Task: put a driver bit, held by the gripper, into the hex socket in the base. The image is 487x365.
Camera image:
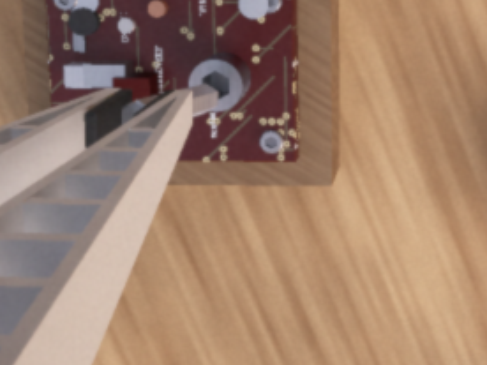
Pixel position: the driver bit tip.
(205, 98)
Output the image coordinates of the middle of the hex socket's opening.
(215, 85)
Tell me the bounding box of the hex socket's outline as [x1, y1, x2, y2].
[201, 71, 229, 100]
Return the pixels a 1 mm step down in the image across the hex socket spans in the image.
4.3
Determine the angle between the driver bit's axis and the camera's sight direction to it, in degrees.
19°
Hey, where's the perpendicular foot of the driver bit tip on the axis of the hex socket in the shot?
(206, 93)
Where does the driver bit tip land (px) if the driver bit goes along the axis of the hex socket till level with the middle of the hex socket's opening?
(214, 89)
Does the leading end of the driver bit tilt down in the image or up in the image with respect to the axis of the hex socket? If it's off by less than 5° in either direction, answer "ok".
Down
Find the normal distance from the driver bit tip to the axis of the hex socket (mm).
1.0 mm
